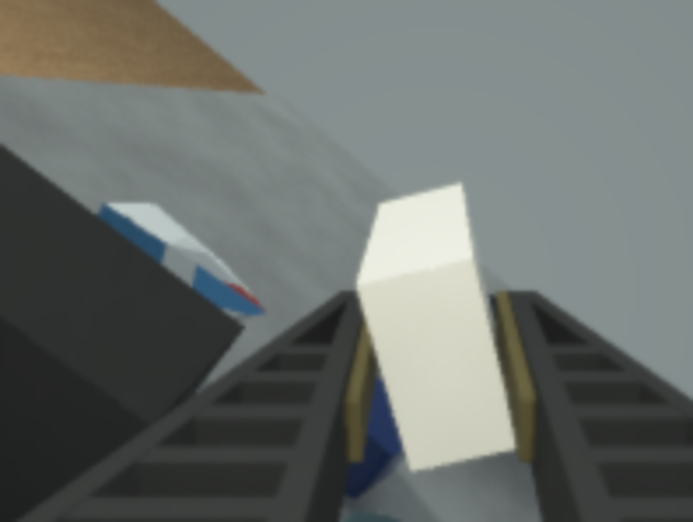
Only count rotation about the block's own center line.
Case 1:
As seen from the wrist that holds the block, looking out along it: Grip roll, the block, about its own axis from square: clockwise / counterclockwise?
counterclockwise
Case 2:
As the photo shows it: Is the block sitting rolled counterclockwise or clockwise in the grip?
counterclockwise
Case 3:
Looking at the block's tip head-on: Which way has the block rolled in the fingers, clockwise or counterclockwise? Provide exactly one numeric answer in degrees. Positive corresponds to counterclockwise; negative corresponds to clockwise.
-14.0
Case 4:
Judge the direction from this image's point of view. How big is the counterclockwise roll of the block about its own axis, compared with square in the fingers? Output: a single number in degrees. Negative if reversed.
14.0
